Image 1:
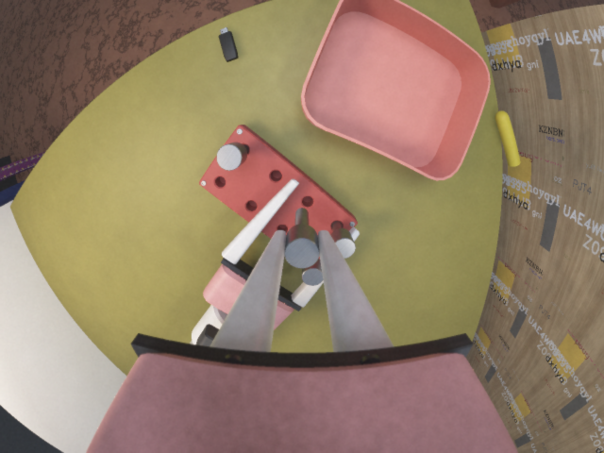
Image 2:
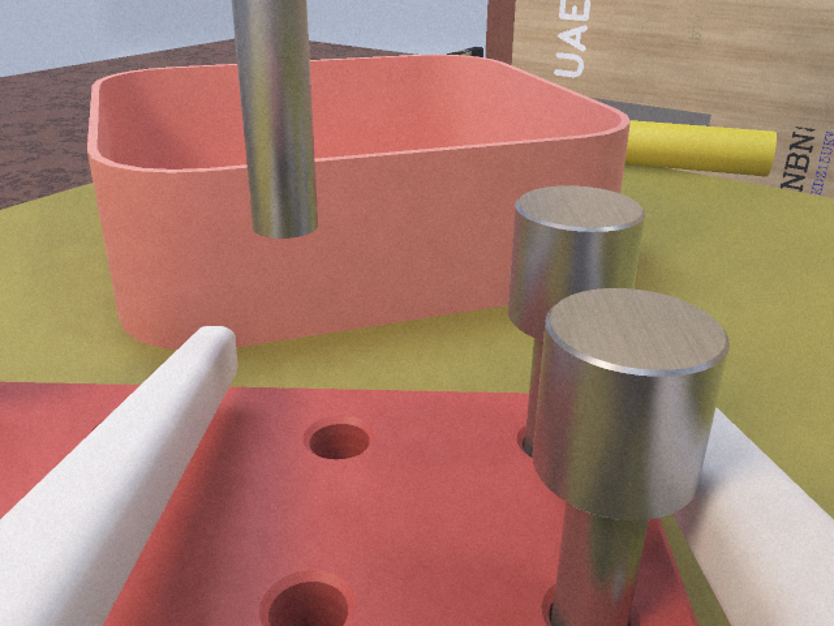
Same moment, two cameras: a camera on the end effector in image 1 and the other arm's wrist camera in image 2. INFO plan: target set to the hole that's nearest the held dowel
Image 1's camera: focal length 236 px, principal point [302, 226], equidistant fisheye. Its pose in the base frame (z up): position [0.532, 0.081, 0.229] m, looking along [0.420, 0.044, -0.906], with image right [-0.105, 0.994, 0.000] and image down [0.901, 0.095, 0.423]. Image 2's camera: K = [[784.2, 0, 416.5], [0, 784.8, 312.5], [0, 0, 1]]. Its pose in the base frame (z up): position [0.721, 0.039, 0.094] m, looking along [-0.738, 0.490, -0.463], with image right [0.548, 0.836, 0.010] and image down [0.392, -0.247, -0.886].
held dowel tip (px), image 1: [302, 213]
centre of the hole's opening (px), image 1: [307, 201]
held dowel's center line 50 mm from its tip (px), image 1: [302, 242]
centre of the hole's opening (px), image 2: [339, 436]
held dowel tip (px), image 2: [285, 226]
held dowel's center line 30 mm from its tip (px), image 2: [272, 38]
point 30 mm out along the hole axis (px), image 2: [333, 297]
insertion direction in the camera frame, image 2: [-0.01, 0.89, 0.46]
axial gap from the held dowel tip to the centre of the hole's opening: 43 mm
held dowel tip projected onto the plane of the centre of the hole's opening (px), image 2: [300, 437]
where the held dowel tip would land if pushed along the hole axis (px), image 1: [302, 197]
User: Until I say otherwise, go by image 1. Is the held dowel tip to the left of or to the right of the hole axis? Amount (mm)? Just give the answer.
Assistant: left, 6 mm
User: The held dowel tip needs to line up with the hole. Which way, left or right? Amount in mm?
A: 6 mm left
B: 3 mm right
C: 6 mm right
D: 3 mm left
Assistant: C
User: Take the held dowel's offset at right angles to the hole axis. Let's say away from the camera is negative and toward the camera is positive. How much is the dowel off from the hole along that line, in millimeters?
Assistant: +5 mm
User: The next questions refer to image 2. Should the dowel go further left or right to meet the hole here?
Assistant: right
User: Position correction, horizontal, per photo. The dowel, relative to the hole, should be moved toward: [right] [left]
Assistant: Right
